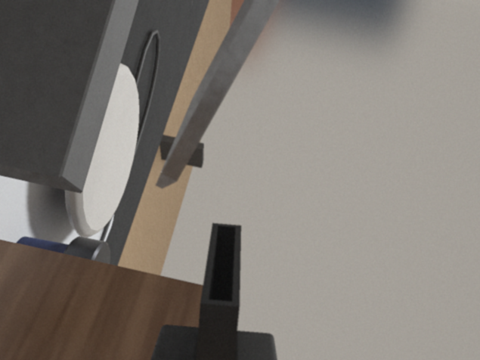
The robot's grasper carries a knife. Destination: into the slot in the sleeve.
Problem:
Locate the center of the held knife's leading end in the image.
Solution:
[164, 172]

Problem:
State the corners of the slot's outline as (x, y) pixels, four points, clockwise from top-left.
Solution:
[217, 225], [235, 227], [232, 301], [208, 299]

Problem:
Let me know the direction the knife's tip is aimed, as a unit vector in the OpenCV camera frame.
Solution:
[-0.47, 0.74, 0.48]

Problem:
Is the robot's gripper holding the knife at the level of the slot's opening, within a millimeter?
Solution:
no

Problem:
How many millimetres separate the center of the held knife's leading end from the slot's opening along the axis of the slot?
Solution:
18.0 mm

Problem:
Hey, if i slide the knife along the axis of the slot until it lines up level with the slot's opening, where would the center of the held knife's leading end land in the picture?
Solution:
[160, 269]

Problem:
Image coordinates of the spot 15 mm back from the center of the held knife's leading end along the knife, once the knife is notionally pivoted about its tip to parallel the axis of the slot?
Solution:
[168, 80]

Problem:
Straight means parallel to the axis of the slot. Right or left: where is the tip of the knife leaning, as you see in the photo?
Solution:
left

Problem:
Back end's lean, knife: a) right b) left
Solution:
a

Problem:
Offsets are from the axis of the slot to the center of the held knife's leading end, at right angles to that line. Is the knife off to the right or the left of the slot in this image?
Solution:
The left

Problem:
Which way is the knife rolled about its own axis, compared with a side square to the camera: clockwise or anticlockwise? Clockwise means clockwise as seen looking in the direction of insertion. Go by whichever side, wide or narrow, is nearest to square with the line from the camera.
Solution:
anticlockwise

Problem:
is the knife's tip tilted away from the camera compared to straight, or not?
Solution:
yes

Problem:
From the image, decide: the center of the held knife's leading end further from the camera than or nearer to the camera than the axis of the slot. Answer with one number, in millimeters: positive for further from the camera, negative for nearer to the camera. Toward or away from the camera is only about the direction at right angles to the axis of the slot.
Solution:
-5.6

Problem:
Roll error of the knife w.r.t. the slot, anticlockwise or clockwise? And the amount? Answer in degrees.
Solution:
0°
